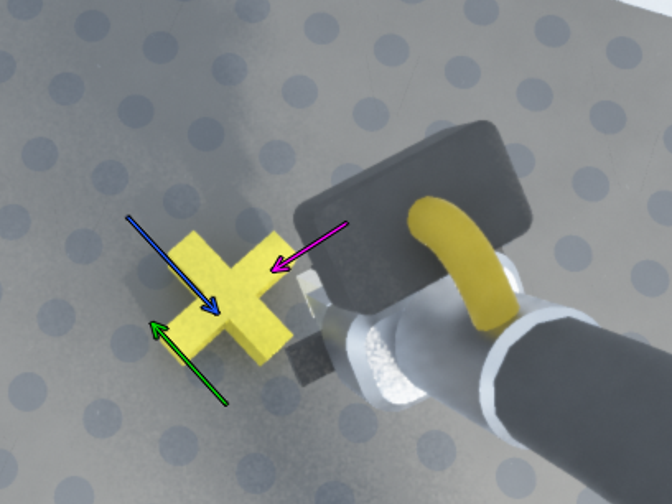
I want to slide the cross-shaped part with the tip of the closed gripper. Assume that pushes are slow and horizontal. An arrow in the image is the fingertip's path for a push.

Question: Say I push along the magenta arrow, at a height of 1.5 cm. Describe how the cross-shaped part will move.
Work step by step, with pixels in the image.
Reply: The push goes from (346, 223) to (273, 270).
In the image, it goes mostly left.
The center of mass is at (227, 299).
The push's line passes through the center of mass.
Pushing left, through the center of mass, slides it with almost no turn.
Answer: It slides along with almost no turn.
